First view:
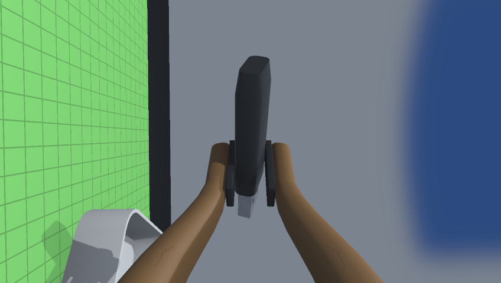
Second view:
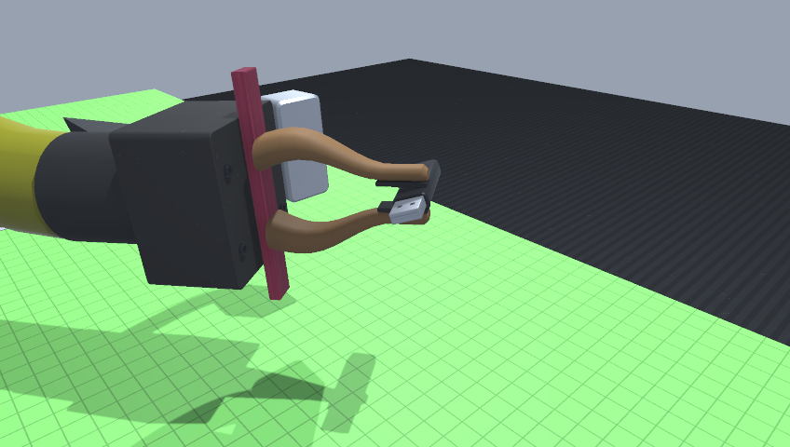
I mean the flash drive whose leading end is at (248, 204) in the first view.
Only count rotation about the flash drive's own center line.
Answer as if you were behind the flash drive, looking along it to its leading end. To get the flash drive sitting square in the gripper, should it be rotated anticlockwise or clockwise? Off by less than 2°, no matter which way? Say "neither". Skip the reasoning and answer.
Anticlockwise
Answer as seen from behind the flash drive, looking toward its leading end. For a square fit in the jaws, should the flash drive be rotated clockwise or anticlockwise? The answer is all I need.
Anticlockwise
